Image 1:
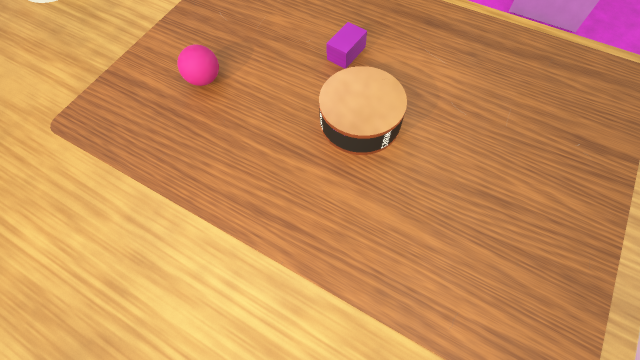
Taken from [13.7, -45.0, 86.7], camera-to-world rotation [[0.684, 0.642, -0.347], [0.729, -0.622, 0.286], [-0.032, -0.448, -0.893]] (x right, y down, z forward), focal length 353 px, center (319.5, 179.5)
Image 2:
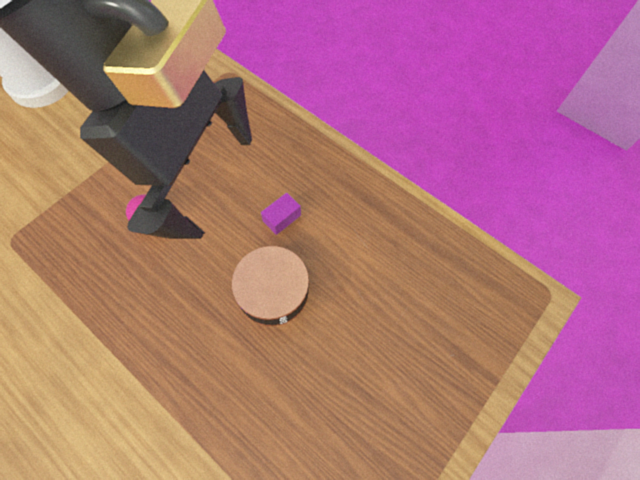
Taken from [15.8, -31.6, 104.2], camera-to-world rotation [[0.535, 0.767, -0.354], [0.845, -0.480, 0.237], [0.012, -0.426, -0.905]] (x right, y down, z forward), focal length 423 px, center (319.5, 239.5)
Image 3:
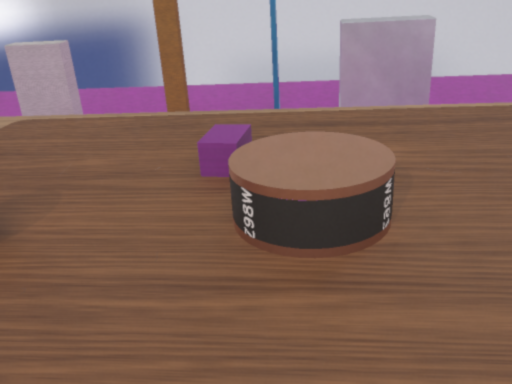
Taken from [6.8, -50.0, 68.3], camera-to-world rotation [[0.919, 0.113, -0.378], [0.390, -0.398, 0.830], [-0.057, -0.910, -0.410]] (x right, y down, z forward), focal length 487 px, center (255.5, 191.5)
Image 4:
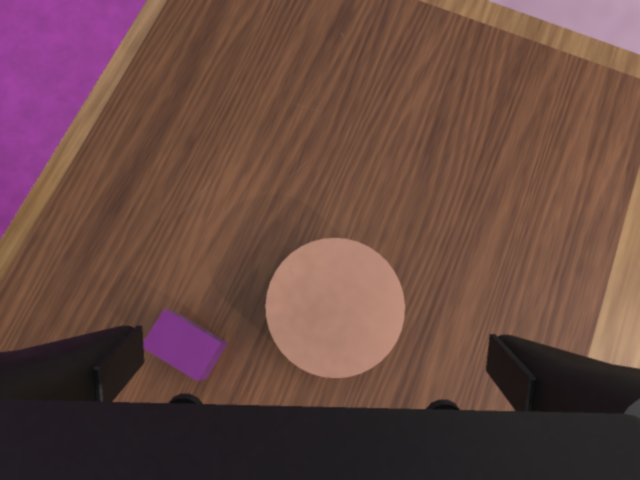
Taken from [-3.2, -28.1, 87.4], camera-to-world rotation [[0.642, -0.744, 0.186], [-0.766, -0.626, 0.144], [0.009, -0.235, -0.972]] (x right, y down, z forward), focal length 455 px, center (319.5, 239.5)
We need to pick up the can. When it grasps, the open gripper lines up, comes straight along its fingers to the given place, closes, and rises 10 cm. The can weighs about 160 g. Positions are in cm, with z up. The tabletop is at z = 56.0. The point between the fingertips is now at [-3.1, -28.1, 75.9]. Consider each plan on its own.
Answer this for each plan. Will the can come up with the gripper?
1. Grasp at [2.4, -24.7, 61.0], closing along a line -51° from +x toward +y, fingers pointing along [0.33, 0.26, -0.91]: No.
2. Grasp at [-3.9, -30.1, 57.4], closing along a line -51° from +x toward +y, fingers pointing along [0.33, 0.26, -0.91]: No.
